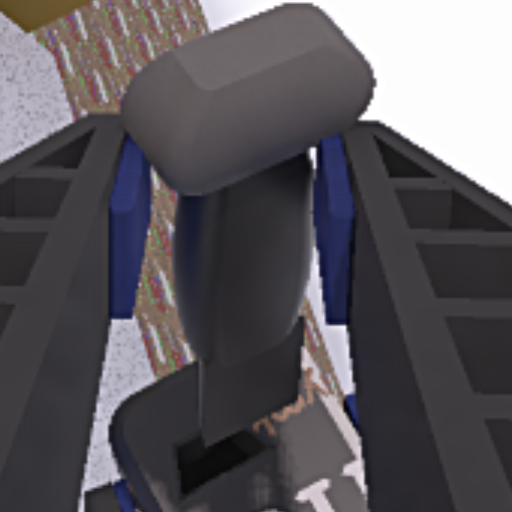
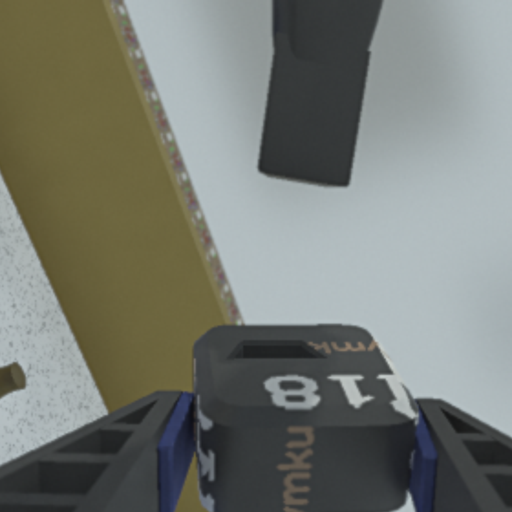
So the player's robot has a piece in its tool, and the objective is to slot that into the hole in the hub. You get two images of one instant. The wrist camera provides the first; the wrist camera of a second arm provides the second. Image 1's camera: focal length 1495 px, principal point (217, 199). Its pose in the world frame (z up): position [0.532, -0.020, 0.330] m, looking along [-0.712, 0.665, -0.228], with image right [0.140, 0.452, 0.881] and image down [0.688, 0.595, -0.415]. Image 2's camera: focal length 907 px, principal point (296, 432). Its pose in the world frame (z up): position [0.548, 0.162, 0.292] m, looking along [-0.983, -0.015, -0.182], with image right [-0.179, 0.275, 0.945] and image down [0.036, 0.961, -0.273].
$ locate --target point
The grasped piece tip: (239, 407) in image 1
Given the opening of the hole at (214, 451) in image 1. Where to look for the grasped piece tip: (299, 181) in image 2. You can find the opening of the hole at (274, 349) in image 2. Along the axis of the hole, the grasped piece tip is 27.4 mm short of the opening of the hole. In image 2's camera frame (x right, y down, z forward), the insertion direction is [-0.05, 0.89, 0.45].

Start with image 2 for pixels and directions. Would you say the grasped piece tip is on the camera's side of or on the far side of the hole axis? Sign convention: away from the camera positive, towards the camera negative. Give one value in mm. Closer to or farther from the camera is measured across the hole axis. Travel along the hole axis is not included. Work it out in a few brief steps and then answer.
Image 2: tip at (299, 181), hole at (274, 349)
Image 1: tip at (239, 407), hole at (214, 451)
Let g be the gap along the axis, d the offset away from image 2's camera, and s the offset to the right in image 2
s ≈ 2.8 mm
In image 2 it looks 24.9 mm out along the axis: 0.93 g + 0.37 d = 24.9
In image 1 it looks 5.6 mm out along the axis: 0.21 g + 0.91 d + 0.36 s = 5.6
Solving: g = 27.3 mm, d = -1.2 mm
=> -1.2
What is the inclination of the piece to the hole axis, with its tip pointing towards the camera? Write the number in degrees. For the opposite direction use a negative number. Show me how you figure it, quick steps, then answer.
If it were straight, the piece would be seen about 79° from end-on
It's seen about 95° from end-on
Its rear end leans 95 - 79 = 16° away from the camera, so its tip points towards the camera
=> 16
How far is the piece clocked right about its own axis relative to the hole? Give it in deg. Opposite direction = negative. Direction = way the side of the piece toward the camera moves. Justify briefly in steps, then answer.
Across its tip, its midline runs from (257, 173) to (341, 188)
Matched to the hole, that would run from (257, 173) to (341, 188)
So it's rolled about 0°
=> 0
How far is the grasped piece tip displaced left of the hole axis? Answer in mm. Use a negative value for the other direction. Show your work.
Tip at (299, 181), hole at (274, 349)
Gap along the axis ≈ 27.4 mm
Pushed straight in, it lands at (291, 353)
Its miss has a component of 17.2 px right
Scale that way ≈ 6.16 px/mm
Offset = 17.2 / 6.16 = 2.8 mm
=> -2.8
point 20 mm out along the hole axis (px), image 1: (215, 418)
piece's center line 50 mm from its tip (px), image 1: (247, 151)
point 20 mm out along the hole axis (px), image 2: (279, 227)
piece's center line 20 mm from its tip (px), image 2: (320, 39)
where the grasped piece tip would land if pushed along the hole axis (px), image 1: (236, 453)
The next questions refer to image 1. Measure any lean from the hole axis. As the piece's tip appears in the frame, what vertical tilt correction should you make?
Tip tilted up
